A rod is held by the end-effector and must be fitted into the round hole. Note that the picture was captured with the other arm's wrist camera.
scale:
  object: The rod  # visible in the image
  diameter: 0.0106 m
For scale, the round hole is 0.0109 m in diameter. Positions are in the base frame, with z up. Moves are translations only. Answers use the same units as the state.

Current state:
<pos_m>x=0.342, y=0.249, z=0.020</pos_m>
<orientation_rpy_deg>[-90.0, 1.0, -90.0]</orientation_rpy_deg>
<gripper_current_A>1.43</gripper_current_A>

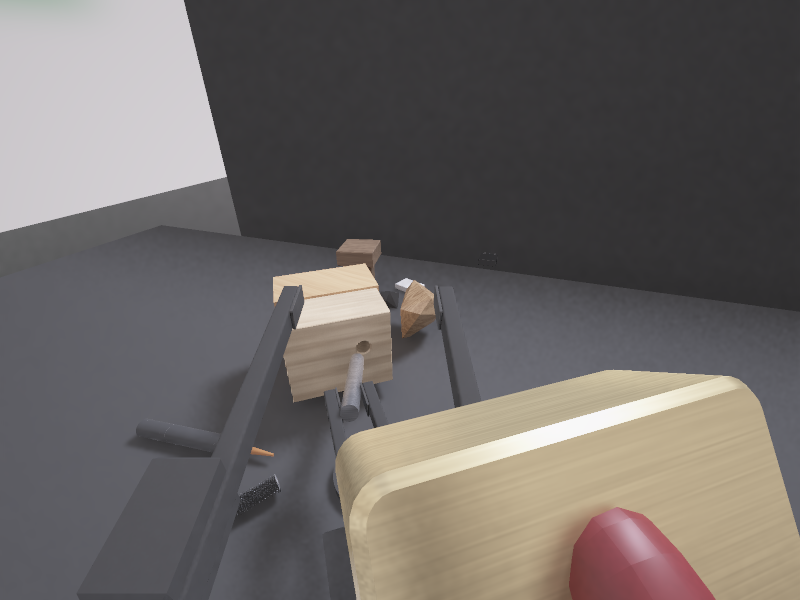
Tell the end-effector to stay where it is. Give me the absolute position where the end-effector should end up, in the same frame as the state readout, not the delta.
x=0.342, y=0.249, z=0.020
